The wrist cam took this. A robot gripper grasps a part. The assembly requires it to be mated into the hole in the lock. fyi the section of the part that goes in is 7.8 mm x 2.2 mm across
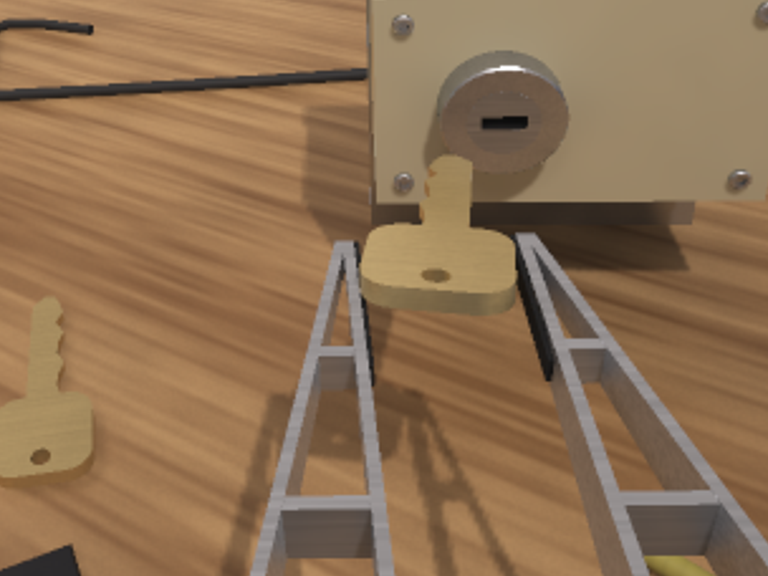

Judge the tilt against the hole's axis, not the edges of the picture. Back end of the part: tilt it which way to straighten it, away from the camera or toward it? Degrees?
Away from the camera, 14°
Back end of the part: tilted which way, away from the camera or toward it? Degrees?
Toward the camera, 14°
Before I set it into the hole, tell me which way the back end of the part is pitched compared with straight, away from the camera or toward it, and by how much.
Toward the camera by 14°
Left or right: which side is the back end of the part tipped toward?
Left
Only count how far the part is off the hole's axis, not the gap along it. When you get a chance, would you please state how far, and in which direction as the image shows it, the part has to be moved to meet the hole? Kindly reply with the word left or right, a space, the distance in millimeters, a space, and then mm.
right 11 mm
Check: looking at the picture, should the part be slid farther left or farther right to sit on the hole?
Farther right
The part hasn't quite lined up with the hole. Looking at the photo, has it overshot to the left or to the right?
It has overshot to the left.
